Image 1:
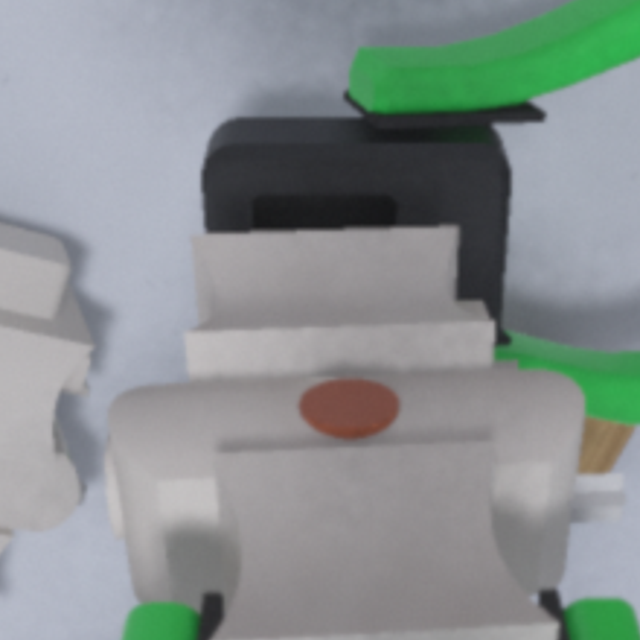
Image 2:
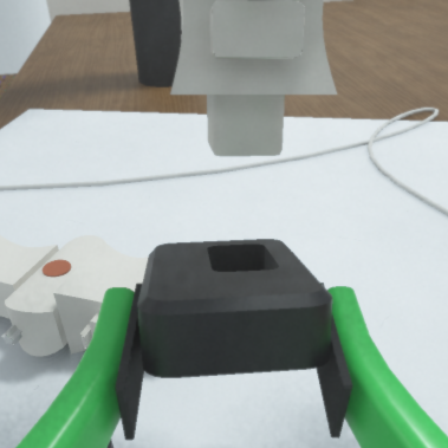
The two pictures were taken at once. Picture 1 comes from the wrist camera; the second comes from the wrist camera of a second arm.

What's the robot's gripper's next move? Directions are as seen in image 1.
Tilt the grasped insert's rear end 3.9° to the left, pivoting on its tip. Move the grasped insert 0.8 mm away from the viewer. Then slide it straight in.
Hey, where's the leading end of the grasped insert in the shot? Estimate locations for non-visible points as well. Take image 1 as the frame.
(322, 300)
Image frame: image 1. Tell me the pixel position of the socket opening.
(324, 238)
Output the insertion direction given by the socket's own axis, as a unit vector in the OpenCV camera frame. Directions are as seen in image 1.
[-0.03, -0.63, 0.78]
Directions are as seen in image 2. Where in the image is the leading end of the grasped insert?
(242, 149)
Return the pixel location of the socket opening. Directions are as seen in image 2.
(240, 256)
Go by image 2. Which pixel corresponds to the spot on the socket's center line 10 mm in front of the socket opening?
(239, 218)
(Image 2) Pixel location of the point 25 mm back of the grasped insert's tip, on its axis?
(243, 35)
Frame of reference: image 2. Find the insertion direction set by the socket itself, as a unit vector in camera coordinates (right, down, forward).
[0.02, 0.95, 0.31]
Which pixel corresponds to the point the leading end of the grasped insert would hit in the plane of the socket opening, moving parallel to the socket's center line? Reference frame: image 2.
(243, 256)
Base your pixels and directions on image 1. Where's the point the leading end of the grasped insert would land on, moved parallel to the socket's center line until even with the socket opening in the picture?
(323, 234)
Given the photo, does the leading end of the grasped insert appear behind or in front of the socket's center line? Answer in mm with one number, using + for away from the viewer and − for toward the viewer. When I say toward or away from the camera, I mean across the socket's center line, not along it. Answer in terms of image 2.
0.2
